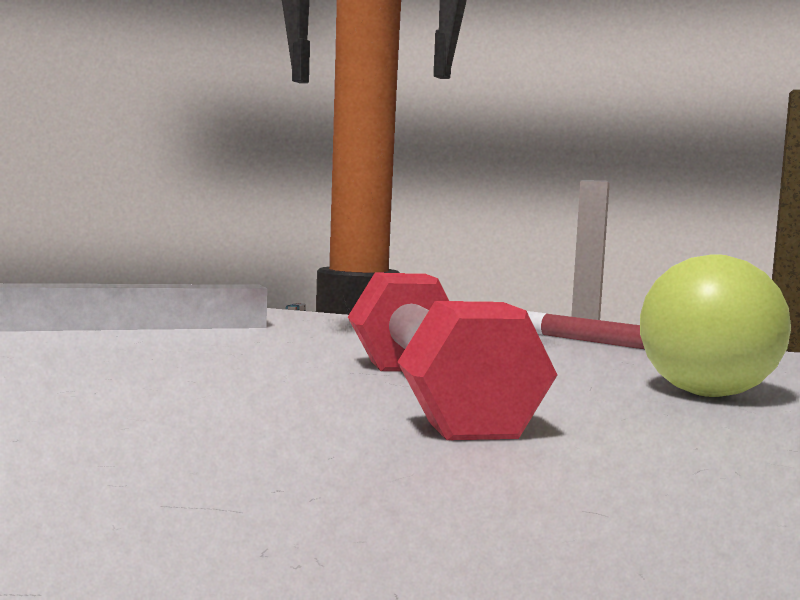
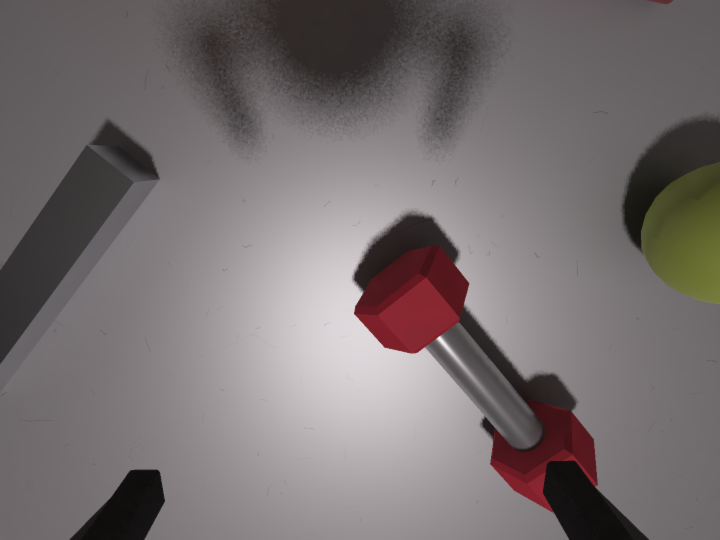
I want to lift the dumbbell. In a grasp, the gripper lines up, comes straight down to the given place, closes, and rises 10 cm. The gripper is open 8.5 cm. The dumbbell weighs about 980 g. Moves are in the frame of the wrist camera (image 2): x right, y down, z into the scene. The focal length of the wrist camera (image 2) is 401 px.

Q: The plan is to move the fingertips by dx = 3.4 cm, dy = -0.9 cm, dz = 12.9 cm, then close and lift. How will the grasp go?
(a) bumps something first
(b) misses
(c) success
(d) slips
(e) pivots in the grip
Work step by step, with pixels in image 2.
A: Open fingertips: (342, 341) and (497, 338)
Their height above the table: 3.5 cm
Way in: clear.
The fingers overlap it by 1.7 cm from their tips.
They meet a corner or a slope.
That's too steep for friction to hold.
Answer: d

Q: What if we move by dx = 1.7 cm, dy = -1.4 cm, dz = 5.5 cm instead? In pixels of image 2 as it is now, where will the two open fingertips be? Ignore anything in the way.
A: (286, 363) and (521, 360)

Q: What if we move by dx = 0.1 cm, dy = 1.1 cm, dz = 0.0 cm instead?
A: (167, 533) and (547, 524)

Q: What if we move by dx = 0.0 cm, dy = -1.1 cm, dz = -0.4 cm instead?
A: (154, 444) and (551, 436)

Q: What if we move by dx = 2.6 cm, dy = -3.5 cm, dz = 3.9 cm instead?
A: (305, 309) and (569, 305)
